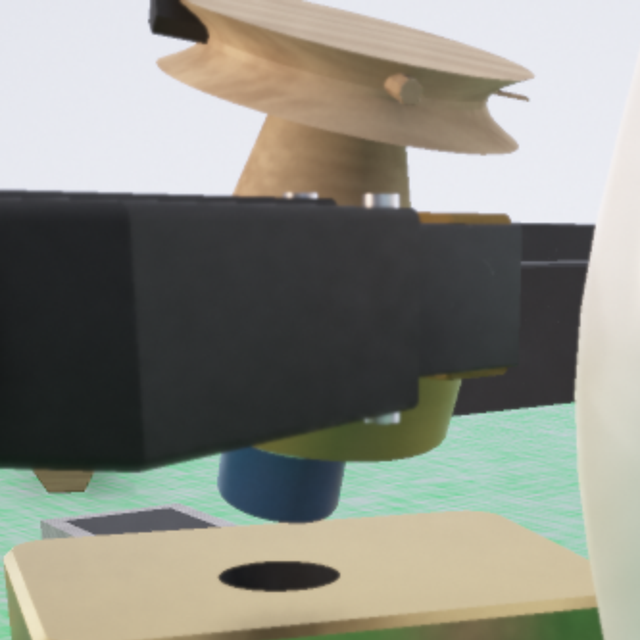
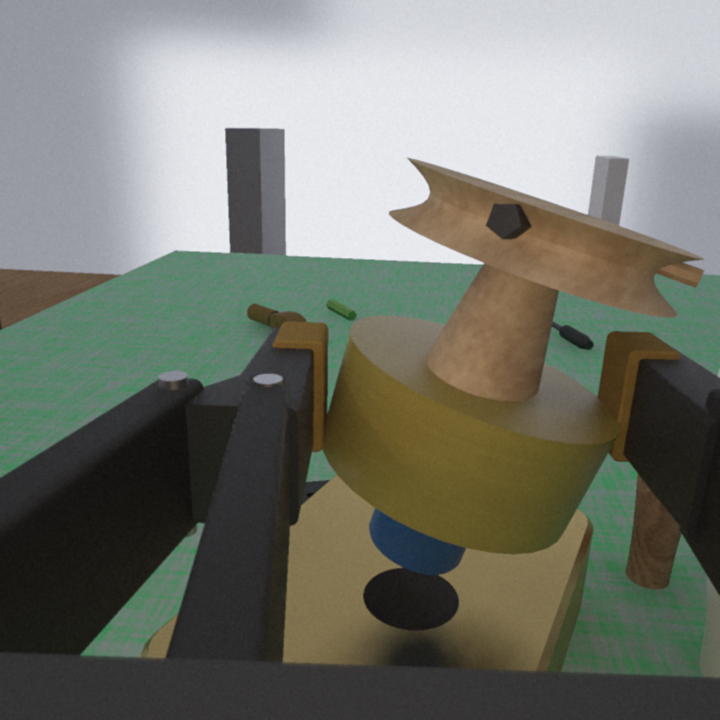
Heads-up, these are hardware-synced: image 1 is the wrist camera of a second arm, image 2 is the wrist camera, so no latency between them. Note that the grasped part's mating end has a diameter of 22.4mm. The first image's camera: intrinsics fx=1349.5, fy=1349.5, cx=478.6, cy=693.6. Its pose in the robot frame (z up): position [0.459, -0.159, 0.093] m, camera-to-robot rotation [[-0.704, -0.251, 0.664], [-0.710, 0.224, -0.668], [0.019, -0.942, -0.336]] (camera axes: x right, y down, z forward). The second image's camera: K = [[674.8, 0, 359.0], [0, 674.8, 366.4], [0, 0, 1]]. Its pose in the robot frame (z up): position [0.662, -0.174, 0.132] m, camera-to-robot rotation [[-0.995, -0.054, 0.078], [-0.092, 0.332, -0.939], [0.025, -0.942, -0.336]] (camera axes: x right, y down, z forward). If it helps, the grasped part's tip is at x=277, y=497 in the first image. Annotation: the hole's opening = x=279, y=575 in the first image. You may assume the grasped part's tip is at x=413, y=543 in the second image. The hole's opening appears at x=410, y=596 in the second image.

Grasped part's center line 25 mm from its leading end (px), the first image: x=298, y=367
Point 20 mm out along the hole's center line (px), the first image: x=276, y=469
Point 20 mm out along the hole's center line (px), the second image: x=415, y=524
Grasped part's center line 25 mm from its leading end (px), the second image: x=451, y=450
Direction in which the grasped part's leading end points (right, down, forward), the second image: [-0.30, 0.90, 0.33]
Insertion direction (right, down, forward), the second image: [-0.02, 0.94, 0.34]
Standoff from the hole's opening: 14.8 mm
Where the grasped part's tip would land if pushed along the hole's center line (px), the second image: x=410, y=596
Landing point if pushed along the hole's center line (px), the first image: x=279, y=575
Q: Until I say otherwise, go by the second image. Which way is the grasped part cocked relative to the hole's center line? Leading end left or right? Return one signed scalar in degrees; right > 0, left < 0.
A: -16.0
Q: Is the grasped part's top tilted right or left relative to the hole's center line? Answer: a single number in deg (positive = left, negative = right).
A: -16.0
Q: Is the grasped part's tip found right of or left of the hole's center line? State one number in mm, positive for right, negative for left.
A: -0.1
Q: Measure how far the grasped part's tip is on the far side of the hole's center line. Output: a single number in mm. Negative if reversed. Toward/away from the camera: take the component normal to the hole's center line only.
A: 0.1
